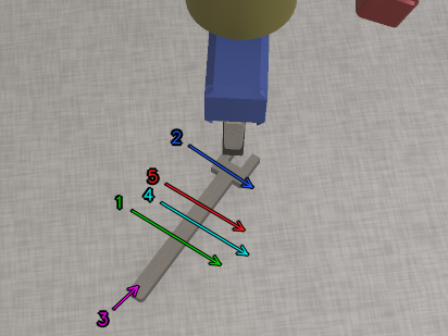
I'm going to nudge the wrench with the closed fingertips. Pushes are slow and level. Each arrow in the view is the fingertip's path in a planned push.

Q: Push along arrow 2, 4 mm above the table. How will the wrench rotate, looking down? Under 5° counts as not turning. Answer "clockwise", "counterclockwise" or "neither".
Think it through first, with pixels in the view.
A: The push goes from (189, 145) to (251, 187).
In the view, it goes mostly right.
The center of mass is at (197, 214).
The push's line passes above the center of mass.
Pushing right, above the center of mass, turns it clockwise.
Answer: clockwise
